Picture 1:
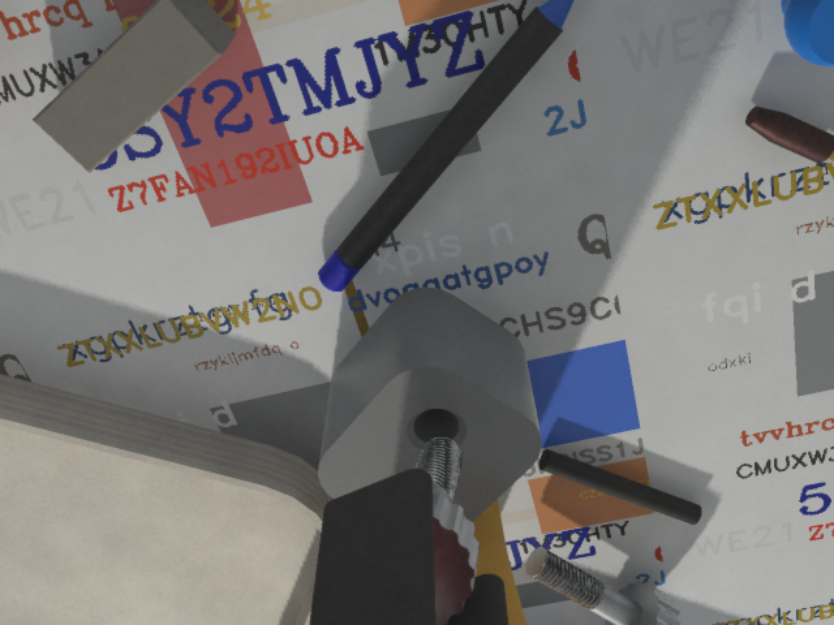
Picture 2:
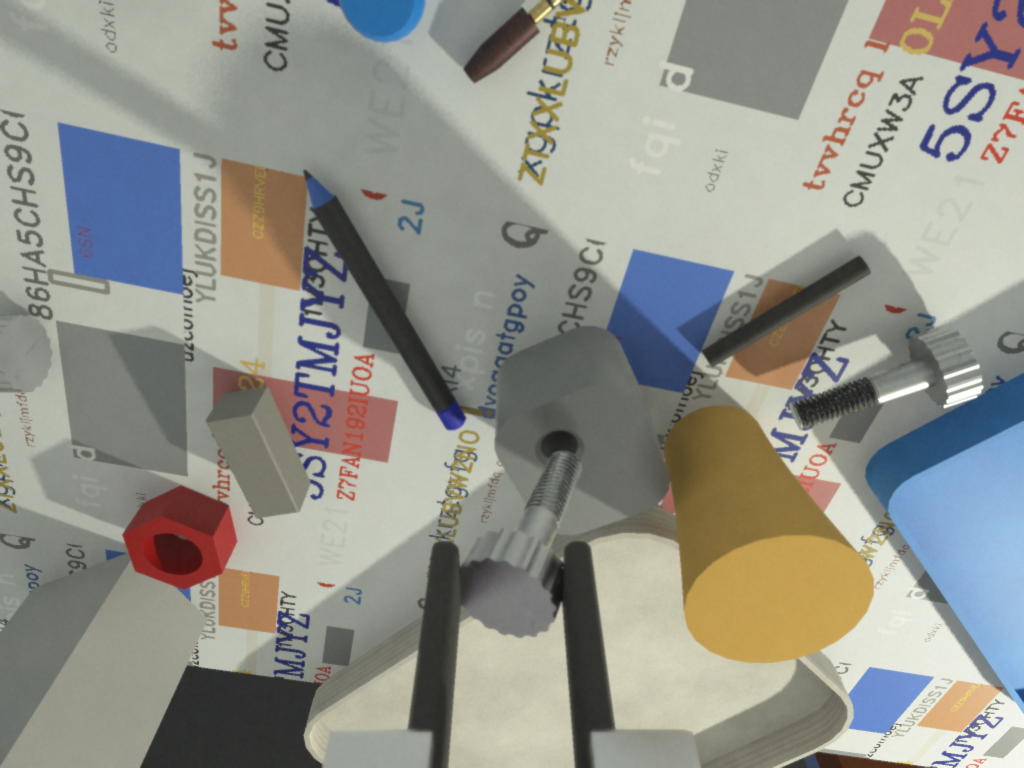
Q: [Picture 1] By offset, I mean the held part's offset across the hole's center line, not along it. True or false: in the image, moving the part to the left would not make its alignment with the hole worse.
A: True
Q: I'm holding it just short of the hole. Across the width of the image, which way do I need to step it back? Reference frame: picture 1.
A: To the left.
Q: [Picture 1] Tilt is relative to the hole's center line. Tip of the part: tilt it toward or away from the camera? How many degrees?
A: Toward, 18°
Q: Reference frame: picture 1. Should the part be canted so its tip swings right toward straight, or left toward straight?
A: Left
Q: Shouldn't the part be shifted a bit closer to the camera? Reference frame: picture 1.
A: Yes
